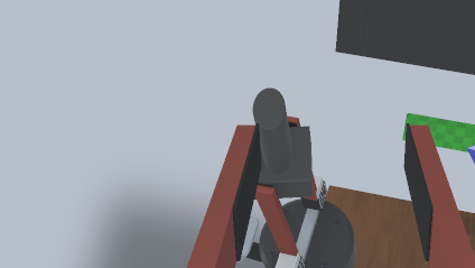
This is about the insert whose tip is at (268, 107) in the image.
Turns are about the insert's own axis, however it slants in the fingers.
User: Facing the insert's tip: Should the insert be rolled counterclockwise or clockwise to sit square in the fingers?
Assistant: clockwise

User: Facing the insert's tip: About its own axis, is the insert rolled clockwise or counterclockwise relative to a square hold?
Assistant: counterclockwise

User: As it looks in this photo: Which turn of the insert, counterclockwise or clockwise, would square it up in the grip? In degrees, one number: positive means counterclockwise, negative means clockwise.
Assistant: -18
